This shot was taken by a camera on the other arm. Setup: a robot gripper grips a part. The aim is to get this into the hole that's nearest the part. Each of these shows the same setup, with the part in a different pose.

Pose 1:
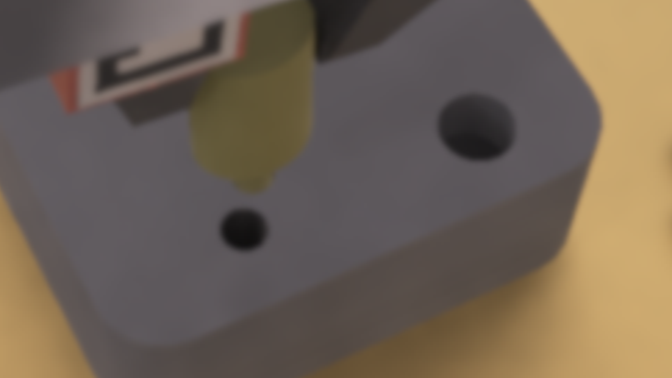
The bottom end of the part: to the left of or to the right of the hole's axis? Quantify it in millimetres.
Right, 1 mm
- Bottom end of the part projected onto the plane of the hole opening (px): (251, 205)

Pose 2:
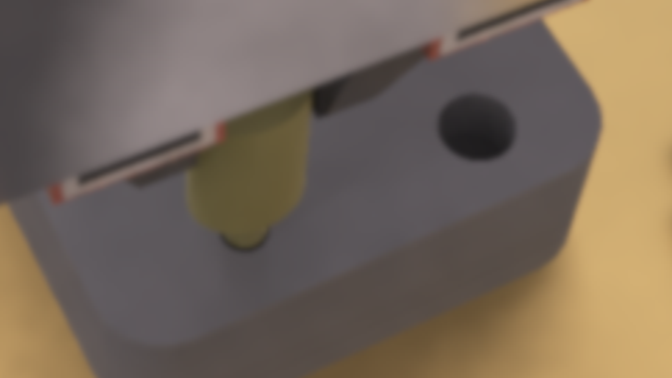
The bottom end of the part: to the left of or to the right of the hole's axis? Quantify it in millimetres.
0 mm
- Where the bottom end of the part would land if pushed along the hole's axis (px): (244, 229)

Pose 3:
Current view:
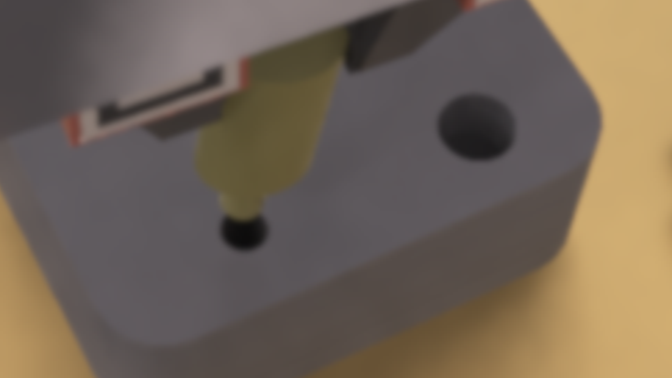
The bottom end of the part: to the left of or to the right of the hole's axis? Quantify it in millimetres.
0 mm
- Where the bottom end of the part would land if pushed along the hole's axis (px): (240, 220)

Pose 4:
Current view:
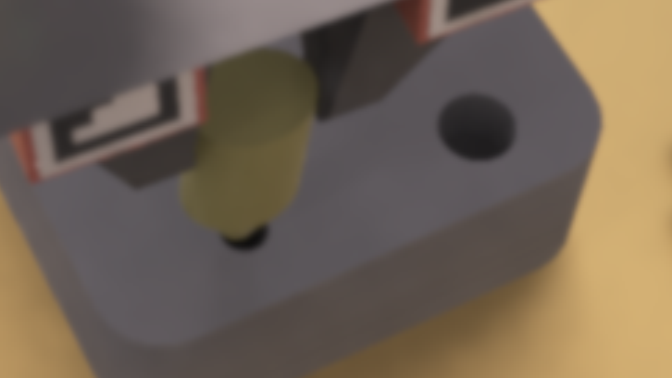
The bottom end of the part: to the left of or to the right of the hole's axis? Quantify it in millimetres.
Left, 1 mm
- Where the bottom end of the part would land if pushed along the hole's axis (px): (233, 231)

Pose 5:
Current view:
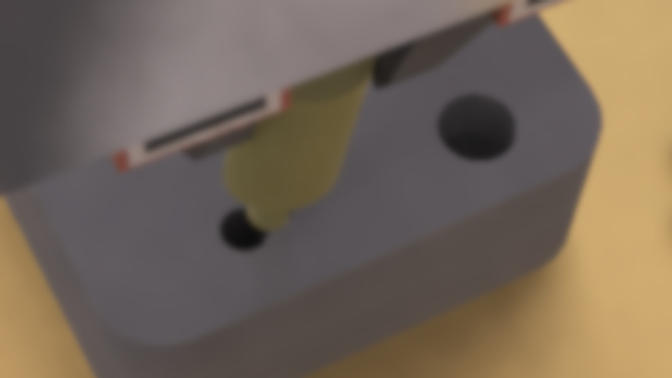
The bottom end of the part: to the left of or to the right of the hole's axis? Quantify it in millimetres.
Right, 3 mm
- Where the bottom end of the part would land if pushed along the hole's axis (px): (268, 219)

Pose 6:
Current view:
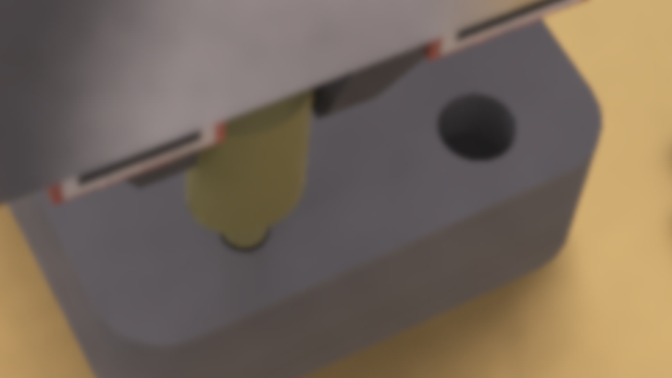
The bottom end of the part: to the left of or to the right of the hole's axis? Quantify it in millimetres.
0 mm
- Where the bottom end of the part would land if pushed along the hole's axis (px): (244, 229)

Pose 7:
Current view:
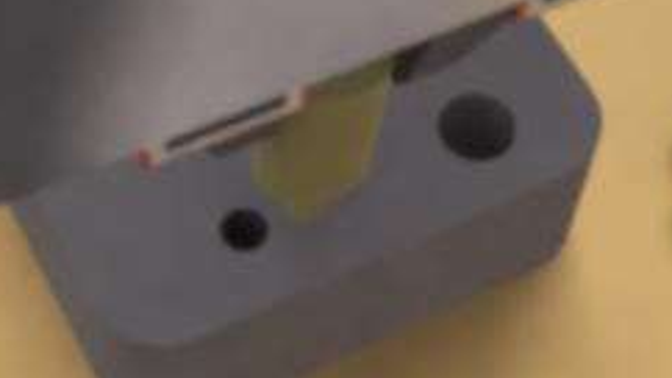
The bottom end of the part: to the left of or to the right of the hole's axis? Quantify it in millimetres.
Right, 7 mm
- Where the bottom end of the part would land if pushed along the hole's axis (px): (303, 208)

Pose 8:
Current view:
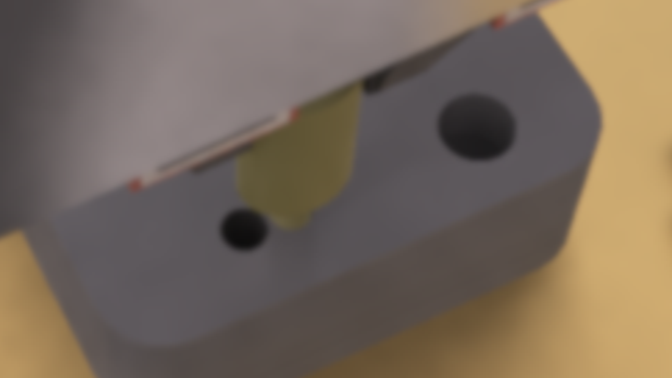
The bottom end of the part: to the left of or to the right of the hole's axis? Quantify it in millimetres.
Right, 5 mm
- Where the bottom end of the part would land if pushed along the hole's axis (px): (290, 216)
